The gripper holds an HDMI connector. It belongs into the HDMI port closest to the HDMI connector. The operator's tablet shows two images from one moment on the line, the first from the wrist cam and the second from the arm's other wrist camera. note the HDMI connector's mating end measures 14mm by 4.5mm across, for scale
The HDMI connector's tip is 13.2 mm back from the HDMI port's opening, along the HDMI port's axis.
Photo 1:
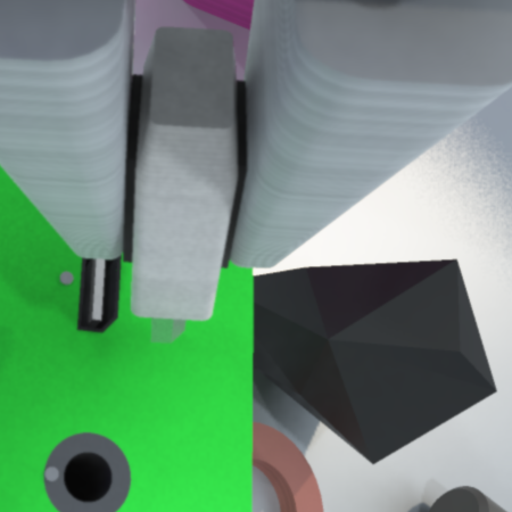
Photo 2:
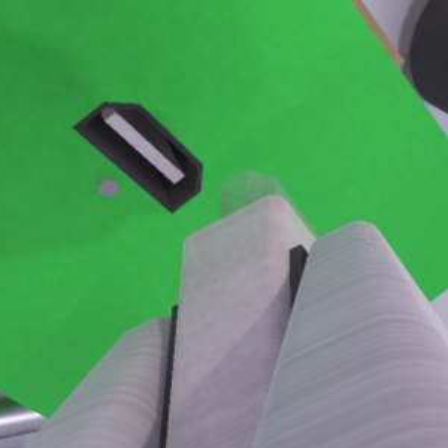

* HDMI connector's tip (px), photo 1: (169, 300)
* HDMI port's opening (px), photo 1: (100, 283)
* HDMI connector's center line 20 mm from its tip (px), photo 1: (178, 209)
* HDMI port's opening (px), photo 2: (148, 154)
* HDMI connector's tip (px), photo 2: (282, 222)
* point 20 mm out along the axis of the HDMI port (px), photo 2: (213, 283)
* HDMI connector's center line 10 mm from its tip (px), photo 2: (283, 287)
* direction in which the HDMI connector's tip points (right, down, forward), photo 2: [-0.11, -0.68, 0.73]
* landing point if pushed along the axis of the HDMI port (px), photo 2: (237, 143)
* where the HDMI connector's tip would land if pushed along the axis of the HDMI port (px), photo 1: (143, 325)
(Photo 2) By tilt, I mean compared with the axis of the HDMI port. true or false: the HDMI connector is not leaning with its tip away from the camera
false
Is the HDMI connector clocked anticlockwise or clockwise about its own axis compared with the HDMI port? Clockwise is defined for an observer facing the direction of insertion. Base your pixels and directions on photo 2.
clockwise
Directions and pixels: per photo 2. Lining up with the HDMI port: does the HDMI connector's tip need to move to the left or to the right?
left
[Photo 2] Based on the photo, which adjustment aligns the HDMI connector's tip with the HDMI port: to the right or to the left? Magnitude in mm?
8.4 mm left
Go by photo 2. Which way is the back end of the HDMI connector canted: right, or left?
It's canted left.
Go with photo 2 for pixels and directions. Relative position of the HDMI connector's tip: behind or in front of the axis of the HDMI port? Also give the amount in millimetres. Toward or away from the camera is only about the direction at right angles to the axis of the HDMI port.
3.9 mm behind
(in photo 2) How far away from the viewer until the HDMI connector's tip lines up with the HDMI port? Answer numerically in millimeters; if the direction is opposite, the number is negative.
-3.9
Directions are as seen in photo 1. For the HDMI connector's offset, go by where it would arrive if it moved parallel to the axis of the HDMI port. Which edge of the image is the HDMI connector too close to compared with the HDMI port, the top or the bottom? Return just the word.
bottom
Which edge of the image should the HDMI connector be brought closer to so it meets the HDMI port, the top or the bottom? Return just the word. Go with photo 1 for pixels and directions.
top
